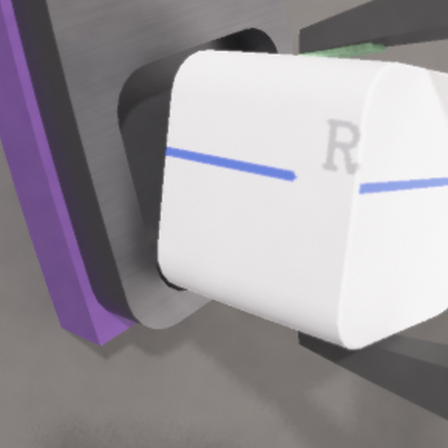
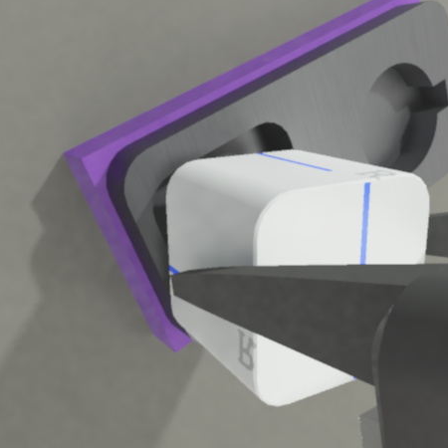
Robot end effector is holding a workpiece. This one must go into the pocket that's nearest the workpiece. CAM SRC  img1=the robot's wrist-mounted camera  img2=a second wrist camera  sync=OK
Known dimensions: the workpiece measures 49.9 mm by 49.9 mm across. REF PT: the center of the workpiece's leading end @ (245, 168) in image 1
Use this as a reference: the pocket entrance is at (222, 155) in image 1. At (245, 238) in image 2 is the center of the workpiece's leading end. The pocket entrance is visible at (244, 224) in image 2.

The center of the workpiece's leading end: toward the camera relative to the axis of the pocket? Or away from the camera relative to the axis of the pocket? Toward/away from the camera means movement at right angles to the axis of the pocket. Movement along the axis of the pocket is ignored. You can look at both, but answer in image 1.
away
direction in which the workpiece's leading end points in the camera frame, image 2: [-0.49, -0.24, 0.84]
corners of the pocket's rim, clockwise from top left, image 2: (141, 190), (282, 111), (323, 250), (206, 336)
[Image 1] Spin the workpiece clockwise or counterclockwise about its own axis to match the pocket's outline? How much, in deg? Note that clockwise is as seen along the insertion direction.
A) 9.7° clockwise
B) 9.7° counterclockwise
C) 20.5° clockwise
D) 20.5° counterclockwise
D
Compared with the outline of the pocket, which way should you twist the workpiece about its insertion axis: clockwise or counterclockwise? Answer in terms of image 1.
Twist it counterclockwise.
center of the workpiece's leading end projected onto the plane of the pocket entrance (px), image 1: (230, 167)
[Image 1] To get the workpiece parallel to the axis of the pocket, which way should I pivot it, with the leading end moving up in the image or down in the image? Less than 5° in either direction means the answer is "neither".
neither
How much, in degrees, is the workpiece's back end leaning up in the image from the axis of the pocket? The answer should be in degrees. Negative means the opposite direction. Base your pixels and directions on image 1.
-3.9
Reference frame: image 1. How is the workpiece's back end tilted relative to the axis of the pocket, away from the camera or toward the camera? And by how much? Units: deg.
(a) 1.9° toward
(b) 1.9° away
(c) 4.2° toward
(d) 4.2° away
b
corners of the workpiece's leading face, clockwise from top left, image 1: (176, 48), (319, 69), (298, 260), (155, 288)
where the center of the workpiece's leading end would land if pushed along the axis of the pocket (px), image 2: (237, 235)
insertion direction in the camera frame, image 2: [-0.55, -0.21, 0.81]
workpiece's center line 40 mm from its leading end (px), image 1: (401, 200)
